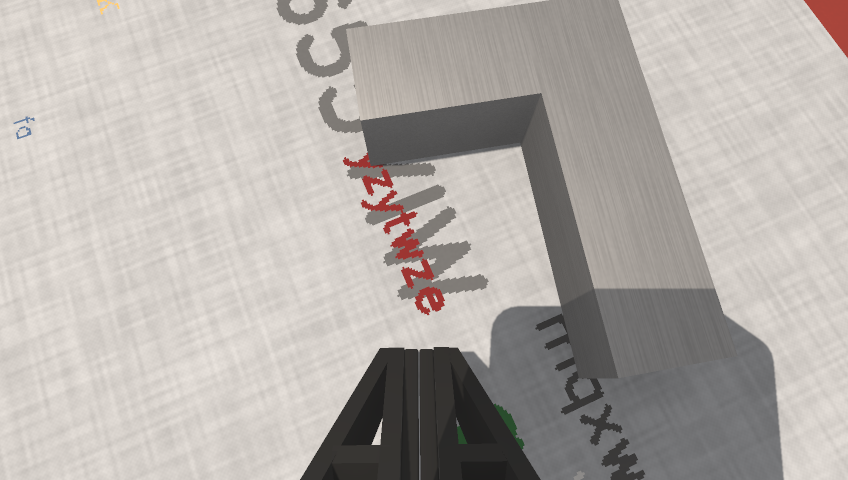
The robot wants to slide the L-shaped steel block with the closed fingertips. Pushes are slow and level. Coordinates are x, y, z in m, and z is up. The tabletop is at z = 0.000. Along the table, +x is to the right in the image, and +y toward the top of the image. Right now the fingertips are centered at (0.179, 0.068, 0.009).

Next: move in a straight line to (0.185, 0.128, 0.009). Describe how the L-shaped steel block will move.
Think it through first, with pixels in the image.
The push goes from (418, 365) to (446, 72).
In the image, it goes mostly up.
The center of mass is at (544, 152).
The push's line passes left of the center of mass.
Pushing up, left of the center of mass, turns it clockwise.
Answer: It slides, and turns clockwise by about 20° (seen from above).

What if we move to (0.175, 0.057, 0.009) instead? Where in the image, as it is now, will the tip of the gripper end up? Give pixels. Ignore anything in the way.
(392, 428)

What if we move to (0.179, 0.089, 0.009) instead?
(419, 252)
